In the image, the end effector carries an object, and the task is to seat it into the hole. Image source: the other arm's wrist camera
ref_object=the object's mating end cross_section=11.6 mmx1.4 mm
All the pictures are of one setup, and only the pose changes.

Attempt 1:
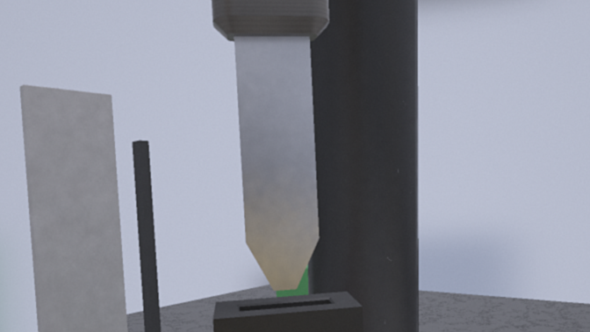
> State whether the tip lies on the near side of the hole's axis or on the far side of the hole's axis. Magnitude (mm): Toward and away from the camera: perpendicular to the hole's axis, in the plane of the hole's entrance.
0.0 mm
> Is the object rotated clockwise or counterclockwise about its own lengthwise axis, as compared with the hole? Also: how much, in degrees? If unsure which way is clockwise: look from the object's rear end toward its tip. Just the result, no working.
0°
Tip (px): (285, 289)
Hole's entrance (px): (285, 304)
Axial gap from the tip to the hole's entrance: 2.4 mm

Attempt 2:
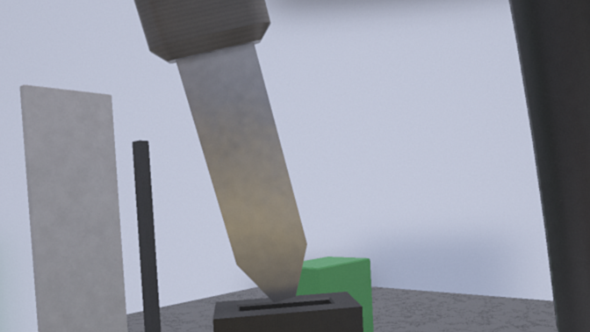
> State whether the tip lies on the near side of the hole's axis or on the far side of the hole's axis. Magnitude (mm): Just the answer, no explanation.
Far side, 1.2 mm
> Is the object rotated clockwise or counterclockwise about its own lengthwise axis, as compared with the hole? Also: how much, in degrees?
0°
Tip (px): (284, 299)
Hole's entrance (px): (285, 304)
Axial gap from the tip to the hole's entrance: 0.6 mm
